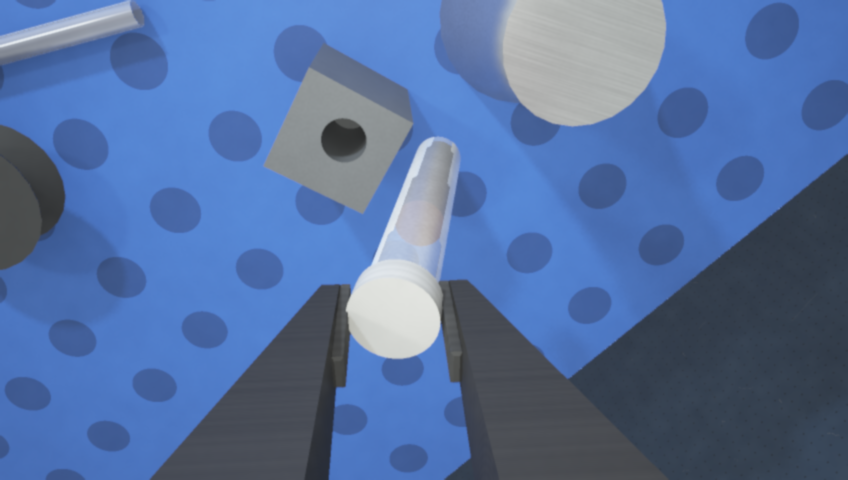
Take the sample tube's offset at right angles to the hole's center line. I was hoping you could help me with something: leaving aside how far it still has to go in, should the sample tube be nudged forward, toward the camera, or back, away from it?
forward
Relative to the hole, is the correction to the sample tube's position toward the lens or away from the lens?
Toward the lens
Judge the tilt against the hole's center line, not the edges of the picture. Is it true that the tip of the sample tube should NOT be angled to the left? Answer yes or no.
no
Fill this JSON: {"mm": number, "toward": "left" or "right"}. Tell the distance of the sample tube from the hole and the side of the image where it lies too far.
{"mm": 28.4, "toward": "right"}
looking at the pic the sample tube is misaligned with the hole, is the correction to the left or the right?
to the left
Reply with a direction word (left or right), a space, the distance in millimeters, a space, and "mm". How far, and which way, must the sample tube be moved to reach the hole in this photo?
left 28.4 mm
